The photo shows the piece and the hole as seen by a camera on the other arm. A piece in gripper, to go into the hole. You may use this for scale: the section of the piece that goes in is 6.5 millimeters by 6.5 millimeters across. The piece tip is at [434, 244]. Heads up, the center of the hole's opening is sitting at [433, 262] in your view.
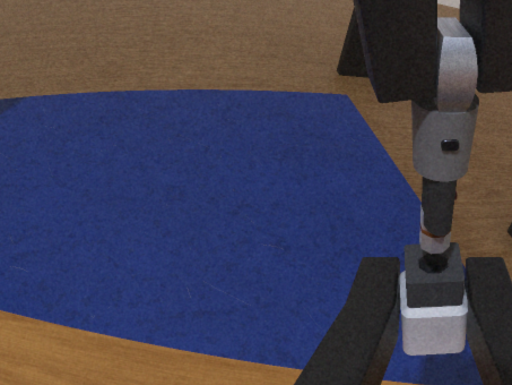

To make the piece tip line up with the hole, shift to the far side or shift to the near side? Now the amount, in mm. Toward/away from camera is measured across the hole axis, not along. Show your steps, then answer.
Tip at [434, 244], hole at [433, 262]
Gap along the axis ≈ 6.8 mm
Pushed straight in, it lands at [433, 266]
Its miss has a component of 4.0 px to the near side
Scale that way ≈ 2.97 px/mm
Offset = 4.0 / 2.97 = 1.3 mm
Answer: 1.3 mm to the far side
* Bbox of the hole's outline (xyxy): [418, 252, 448, 272]
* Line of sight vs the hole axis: 46°
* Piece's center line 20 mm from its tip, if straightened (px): [435, 169]
